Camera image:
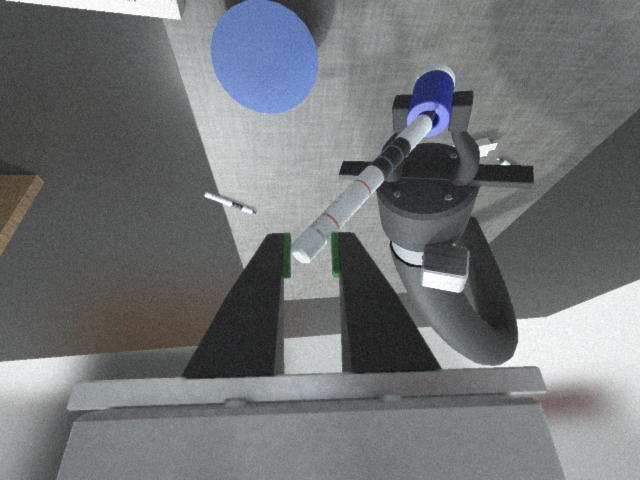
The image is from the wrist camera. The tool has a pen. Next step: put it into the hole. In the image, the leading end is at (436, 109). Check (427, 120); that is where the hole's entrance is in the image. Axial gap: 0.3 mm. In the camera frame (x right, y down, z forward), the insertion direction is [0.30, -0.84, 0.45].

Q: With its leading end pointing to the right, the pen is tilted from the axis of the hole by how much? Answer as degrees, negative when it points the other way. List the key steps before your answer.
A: Leading end at (436, 109)
50 mm back along its center line: (382, 166)
If it were straight, that would be at (423, 186)
The difference has a component of 44.0 px to the left
At about 2.52 px/mm, that's 44.0 / 2.52 = 17.5 mm
Its rear end leans asin(17.5 / 50) = 20° that way, so its leading end points to the right
=> 20

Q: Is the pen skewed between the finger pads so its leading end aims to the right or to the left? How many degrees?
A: Right, 40°

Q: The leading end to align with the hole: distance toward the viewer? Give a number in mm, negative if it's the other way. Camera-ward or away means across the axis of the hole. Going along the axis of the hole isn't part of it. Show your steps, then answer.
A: Leading end at (436, 109), hole at (427, 120)
Gap along the axis ≈ 0.3 mm
Pushed straight in, it lands at (436, 108)
Its miss has a component of 12.3 px toward the viewer
Scale that way ≈ 1.81 px/mm
Offset = 12.3 / 1.81 = 6.8 mm
=> -6.8

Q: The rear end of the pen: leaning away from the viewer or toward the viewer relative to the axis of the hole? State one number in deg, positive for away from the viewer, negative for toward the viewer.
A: -7
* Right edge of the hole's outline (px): (438, 121)
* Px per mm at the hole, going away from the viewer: 1.7
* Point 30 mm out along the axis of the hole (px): (419, 162)
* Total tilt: 21°
